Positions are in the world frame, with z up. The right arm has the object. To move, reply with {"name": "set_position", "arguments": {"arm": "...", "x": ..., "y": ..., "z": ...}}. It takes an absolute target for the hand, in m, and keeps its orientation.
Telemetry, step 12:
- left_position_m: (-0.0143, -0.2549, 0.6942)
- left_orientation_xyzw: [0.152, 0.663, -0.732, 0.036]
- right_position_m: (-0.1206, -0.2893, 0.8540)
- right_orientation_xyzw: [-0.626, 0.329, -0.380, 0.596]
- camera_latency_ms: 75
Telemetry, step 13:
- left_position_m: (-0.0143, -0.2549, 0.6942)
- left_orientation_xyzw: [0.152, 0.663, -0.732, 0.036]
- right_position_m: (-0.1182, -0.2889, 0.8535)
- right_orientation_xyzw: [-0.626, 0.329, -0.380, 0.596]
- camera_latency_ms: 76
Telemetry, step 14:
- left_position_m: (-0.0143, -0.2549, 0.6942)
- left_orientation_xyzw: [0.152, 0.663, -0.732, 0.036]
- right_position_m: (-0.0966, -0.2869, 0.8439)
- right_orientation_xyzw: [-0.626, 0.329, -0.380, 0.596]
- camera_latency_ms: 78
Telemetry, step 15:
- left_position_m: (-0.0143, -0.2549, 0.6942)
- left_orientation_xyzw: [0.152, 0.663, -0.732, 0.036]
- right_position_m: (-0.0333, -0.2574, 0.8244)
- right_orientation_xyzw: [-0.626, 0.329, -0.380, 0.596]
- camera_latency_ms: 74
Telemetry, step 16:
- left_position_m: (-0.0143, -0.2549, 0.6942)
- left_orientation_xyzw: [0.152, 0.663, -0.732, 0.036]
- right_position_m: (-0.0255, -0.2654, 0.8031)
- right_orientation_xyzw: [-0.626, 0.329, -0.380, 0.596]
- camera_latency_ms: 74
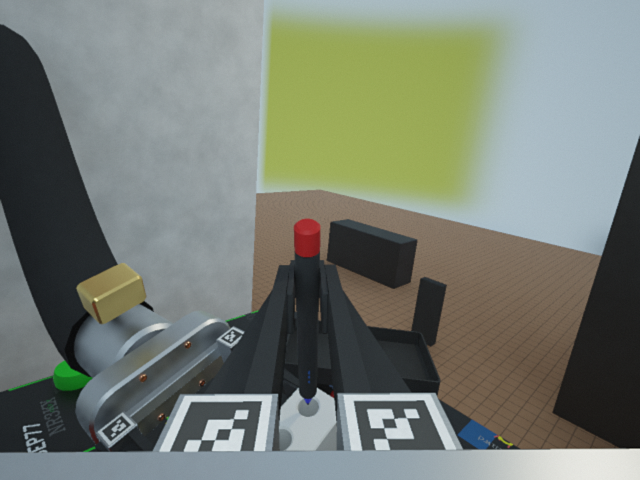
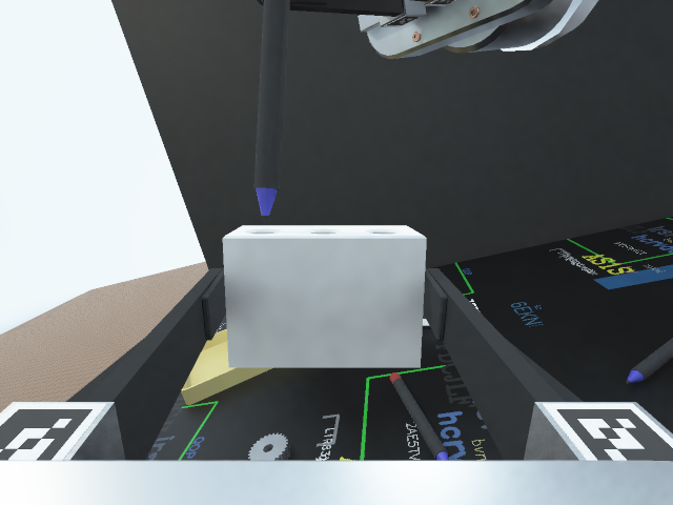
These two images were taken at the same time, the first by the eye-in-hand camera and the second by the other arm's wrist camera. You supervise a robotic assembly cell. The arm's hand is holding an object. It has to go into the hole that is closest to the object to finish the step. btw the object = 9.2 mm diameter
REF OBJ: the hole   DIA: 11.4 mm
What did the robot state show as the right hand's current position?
(-0.0255, -0.2654, 0.8031)
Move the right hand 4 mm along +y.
{"name": "set_position", "arguments": {"arm": "right", "x": -0.0255, "y": -0.2614, "z": 0.8031}}
